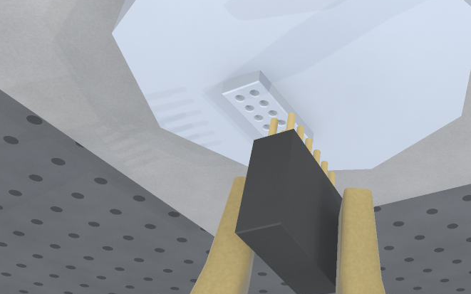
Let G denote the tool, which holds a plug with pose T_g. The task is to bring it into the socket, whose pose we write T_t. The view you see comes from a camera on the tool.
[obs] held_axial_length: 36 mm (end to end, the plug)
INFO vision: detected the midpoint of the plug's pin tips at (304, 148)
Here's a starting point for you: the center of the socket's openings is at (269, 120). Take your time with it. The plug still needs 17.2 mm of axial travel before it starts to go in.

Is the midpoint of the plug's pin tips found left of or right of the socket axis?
Right
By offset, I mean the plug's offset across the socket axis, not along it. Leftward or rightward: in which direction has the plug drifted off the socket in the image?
Rightward
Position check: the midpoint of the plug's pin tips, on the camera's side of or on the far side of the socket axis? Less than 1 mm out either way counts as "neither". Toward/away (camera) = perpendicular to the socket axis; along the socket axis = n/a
Camera's side
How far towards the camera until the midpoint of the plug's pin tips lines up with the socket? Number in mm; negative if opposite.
-10.3
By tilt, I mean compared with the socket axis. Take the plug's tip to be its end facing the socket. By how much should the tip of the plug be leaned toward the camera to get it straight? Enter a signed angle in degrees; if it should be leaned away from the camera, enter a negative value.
5.5°
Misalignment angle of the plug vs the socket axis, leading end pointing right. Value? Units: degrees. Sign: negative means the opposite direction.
3.1
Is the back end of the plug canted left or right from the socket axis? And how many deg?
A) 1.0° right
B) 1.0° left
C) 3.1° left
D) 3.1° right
C
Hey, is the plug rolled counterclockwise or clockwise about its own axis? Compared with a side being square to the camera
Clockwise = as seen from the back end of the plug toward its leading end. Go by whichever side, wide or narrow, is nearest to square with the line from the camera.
Counterclockwise
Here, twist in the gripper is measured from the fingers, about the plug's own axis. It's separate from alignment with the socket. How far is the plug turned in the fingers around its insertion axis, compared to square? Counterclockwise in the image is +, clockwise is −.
29.9°
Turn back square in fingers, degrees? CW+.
+29.9°
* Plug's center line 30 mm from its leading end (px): (294, 243)
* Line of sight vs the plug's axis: 48.3°
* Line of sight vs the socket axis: 51.2°
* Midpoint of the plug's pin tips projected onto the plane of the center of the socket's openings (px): (306, 101)
